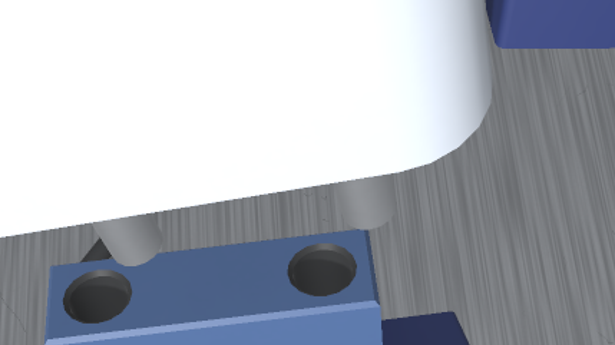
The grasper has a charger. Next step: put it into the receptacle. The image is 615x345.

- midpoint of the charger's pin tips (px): (252, 230)
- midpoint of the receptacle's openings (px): (209, 282)
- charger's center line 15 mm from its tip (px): (192, 89)
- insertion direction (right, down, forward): [0.06, 0.54, 0.84]
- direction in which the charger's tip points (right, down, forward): [0.19, 0.48, 0.86]
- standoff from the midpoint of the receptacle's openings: 5 mm
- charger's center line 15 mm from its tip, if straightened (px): (221, 76)
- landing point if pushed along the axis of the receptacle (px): (261, 275)
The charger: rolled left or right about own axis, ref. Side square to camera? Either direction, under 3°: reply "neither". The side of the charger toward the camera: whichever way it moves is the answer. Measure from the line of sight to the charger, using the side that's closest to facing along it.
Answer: left
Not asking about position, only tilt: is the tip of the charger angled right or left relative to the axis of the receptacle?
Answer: right
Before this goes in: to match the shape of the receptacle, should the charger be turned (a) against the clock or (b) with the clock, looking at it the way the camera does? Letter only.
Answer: a
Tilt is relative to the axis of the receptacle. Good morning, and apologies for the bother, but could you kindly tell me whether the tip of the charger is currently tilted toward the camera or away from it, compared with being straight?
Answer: Away
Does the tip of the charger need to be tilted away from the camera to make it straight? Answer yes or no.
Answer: no
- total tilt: 8°
